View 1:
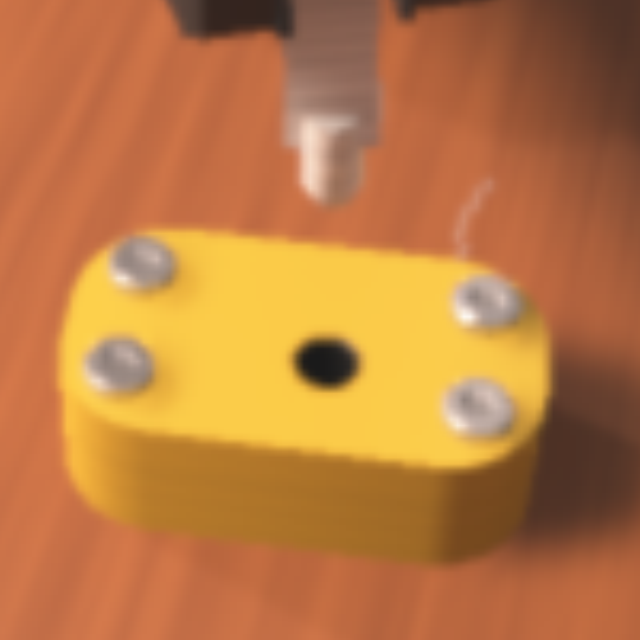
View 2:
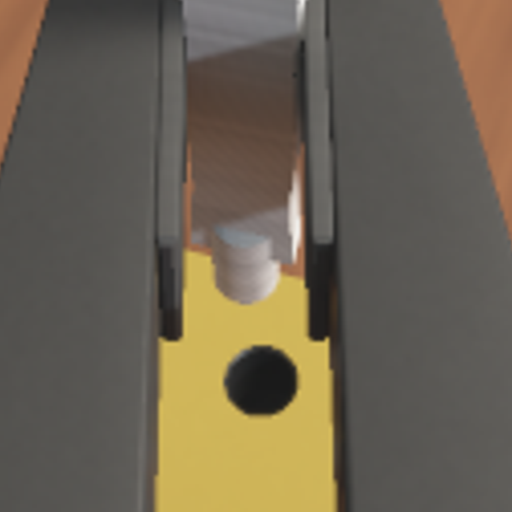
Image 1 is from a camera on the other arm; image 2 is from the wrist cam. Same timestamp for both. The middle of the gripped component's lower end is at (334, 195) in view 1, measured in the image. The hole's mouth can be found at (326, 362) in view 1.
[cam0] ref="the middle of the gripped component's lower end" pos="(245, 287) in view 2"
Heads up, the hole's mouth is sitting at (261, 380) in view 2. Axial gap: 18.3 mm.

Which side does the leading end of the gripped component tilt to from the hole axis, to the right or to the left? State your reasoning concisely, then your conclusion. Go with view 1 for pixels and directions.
Leading end at (334, 195)
10 mm back along its center line: (332, 106)
If it were straight, that would be at (339, 105)
The difference has a component of 7.2 px to the left
At about 13.18 px/mm, that's 7.2 / 13.18 = 0.5 mm
Its upper end leans asin(0.5 / 10) = 3° that way, so its leading end points to the right
=> Right
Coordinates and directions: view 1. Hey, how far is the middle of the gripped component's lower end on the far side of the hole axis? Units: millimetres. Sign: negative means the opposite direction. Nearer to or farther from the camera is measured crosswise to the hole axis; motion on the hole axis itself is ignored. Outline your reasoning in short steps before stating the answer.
View 1: leading end at (334, 195), hole at (326, 362)
View 2: leading end at (245, 287), hole at (261, 380)
Let g be the gap along the axis, d the offset away from view 1's camera, and s the offset to the right in view 1
s ≈ -0.2 mm
In view 1 it looks 13.1 mm out along the axis: 0.63 g + 0.78 d = 13.1
In view 2 it looks 6.4 mm out along the axis: 0.45 g - 0.85 d + 0.29 s = 6.4
Solving: g = 18.2 mm, d = 2.1 mm
=> +2.1
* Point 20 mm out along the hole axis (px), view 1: (336, 199)
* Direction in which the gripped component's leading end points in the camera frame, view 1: [0.06, 0.72, 0.69]
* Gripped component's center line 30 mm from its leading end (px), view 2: (244, 47)
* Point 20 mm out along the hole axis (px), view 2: (247, 250)
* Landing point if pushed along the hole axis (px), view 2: (258, 405)
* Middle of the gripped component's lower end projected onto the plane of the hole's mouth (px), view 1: (325, 343)
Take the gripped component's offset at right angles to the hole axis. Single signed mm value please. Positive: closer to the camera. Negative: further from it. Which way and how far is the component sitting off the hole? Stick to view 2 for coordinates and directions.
2.0
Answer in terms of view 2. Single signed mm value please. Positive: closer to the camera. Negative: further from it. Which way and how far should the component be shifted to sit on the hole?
-2.0
